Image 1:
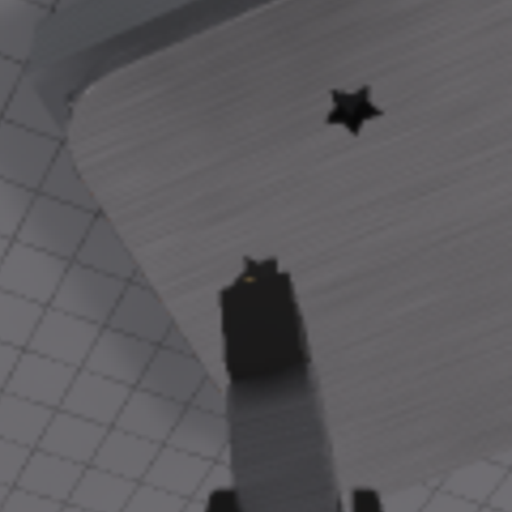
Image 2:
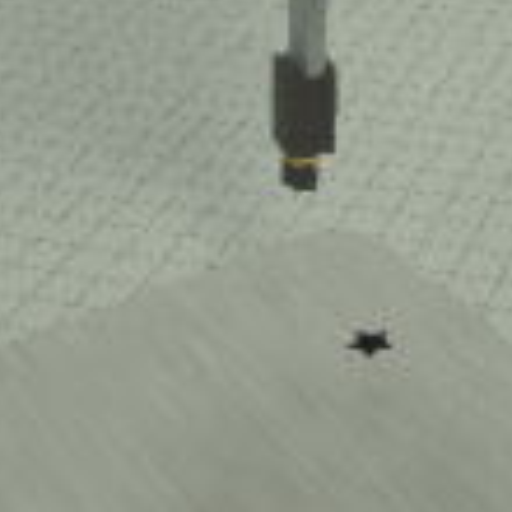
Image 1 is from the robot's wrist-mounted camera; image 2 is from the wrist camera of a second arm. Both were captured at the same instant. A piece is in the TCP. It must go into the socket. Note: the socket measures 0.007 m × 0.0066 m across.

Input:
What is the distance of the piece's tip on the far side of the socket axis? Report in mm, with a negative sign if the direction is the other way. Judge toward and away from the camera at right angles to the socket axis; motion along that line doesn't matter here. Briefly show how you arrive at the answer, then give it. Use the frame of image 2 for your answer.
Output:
Image 2: tip at [301, 184], socket at [370, 342]
Image 1: tip at [258, 274], socket at [352, 109]
Let g be the gap along the axis, d the offset away from image 2's camera, and s the offset to the right in image 2
s ≈ -8.3 mm
In image 2 it looks 24.4 mm out along the axis: 0.81 g + 0.58 d + 0.01 s = 24.4
In image 1 it looks -13.6 mm across the axis (right is positive): -0.97 d + 0.25 s = -13.6
Solving: g = 21.7 mm, d = 11.9 mm
Answer: 11.9
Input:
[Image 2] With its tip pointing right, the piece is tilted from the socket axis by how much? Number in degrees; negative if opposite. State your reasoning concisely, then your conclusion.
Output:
Tip at [301, 184]
20 mm back along its center line: [305, 64]
If it were straight, that would be at [289, 64]
The difference has a component of 16.0 px right
At about 7.04 px/mm, that's 16.0 / 7.04 = 2.3 mm
Its back end leans asin(2.3 / 20) = 7° that way, so its tip points left
Answer: -7
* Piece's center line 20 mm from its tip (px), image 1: [272, 382]
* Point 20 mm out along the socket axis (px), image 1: [371, 204]
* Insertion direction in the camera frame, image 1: [-0.07, -0.50, 0.86]
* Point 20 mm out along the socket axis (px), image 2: [361, 229]
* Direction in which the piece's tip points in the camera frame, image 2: [-0.11, 0.87, 0.48]
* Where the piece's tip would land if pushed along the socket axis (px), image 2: [312, 304]
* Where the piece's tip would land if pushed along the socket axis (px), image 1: [250, 166]
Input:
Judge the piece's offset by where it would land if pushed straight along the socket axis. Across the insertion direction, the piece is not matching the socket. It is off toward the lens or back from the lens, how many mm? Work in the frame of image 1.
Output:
Back from the lens, 6.1 mm.
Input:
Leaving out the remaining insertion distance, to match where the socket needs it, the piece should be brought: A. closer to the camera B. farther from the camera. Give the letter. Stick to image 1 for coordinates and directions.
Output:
A
